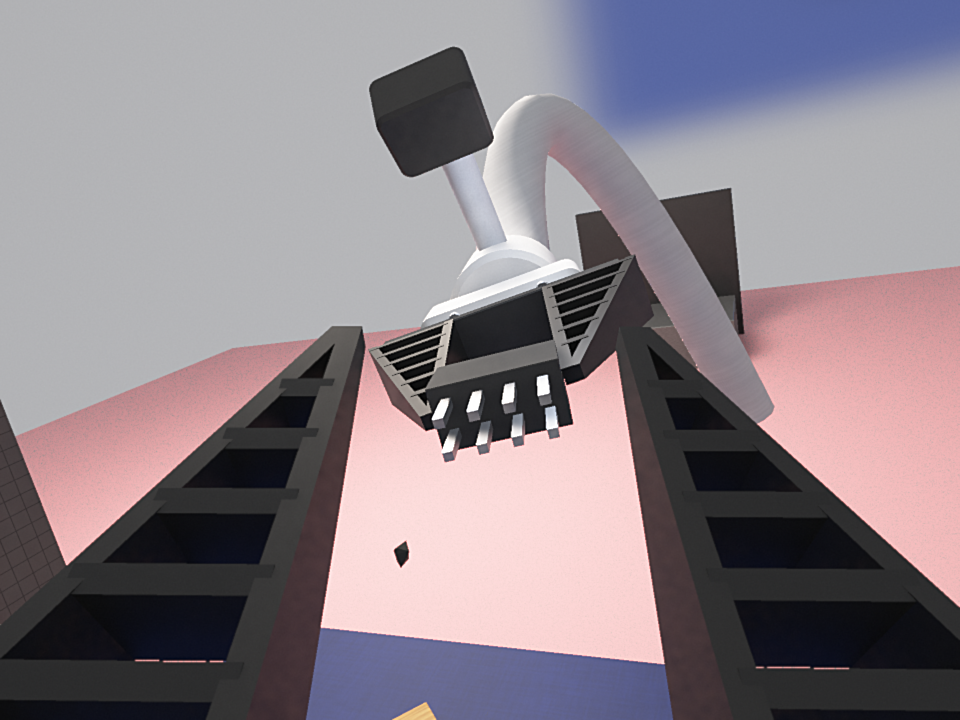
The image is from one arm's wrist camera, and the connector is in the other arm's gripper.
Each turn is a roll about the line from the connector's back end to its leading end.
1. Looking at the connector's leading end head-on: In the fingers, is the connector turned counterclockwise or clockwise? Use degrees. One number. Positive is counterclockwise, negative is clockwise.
-6

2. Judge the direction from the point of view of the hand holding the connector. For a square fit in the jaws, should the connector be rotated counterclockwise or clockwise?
clockwise

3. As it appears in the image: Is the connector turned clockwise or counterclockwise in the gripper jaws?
clockwise

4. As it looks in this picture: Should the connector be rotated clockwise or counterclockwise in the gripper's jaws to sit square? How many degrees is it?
counterclockwise, 6°
